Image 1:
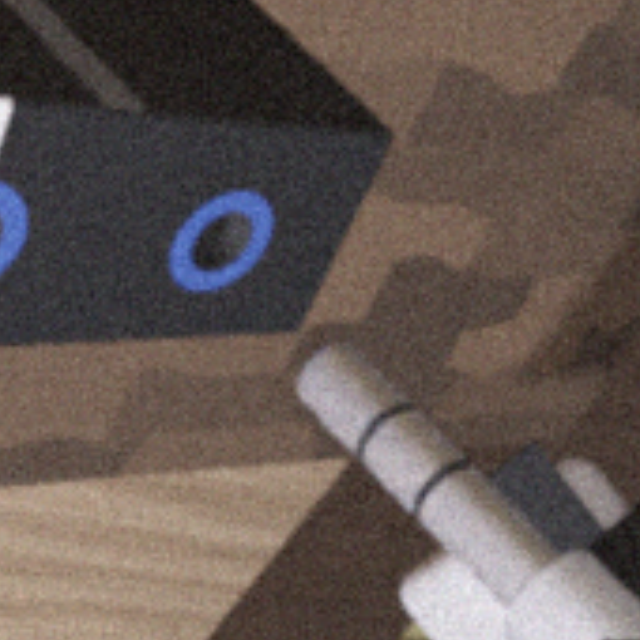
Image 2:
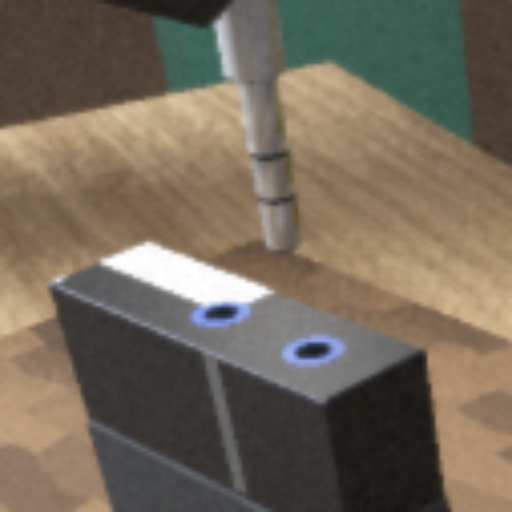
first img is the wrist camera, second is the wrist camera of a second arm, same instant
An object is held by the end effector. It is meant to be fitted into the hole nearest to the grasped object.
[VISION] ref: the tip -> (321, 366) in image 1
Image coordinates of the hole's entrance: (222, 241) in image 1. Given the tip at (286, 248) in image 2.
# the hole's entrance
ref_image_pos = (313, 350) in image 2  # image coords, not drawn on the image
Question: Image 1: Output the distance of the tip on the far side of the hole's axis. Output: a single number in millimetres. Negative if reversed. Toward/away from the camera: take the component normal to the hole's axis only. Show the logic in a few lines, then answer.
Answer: Image 1: tip at (321, 366), hole at (222, 241)
Image 2: tip at (286, 248), hole at (313, 350)
Let g be the gap along the axis, d the offset away from image 1's camera, and s the offset to the right in image 1
s ≈ -1.3 mm
In image 1 it looks 13.1 mm out along the axis: 0.8 g + 0.61 d = 13.1
In image 2 it looks 18.0 mm out along the axis: 0.9 g - 0.43 d + 0.02 s = 18.0
Solving: g = 18.6 mm, d = -2.9 mm
Answer: -2.9

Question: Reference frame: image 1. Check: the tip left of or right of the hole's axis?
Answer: left

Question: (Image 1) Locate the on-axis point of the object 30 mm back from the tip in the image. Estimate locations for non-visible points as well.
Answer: (547, 596)

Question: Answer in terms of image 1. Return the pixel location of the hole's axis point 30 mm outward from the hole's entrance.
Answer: (423, 452)

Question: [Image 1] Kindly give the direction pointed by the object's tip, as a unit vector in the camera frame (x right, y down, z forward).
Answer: [-0.67, -0.67, 0.32]

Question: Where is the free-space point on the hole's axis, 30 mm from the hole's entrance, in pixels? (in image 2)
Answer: (283, 189)

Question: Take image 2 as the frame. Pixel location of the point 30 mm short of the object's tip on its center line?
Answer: (255, 71)

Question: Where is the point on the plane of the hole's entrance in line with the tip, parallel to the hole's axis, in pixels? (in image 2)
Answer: (304, 345)

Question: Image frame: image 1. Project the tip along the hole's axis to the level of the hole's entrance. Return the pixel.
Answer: (198, 237)
